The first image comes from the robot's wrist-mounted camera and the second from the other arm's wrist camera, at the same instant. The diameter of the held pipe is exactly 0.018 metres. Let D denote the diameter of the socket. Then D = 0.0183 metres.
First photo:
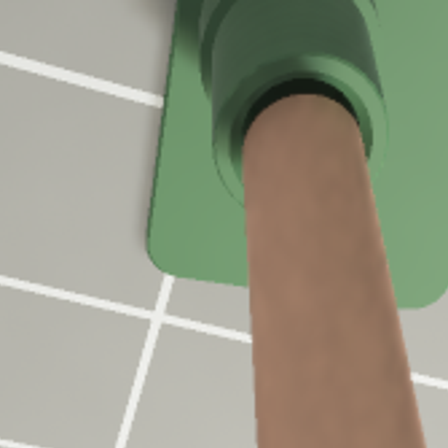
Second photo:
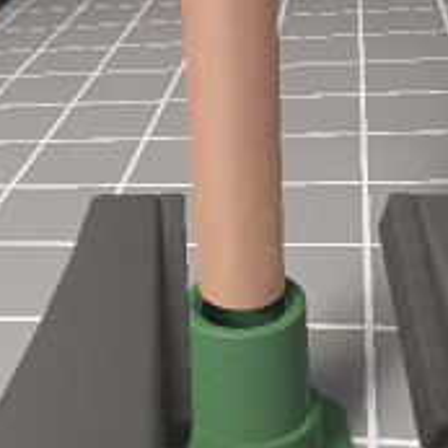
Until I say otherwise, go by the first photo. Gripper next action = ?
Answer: It's lined up and straight, so slide it straight in.
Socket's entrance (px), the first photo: [300, 144]
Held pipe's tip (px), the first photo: [302, 155]
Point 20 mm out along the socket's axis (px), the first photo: [308, 216]
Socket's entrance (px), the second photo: [242, 299]
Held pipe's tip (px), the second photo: [242, 286]
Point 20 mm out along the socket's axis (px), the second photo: [236, 217]
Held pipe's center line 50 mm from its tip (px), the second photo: [232, 63]
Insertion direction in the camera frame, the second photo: [0.11, 0.91, 0.39]
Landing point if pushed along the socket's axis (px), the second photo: [243, 299]
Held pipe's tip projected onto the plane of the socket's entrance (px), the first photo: [301, 144]
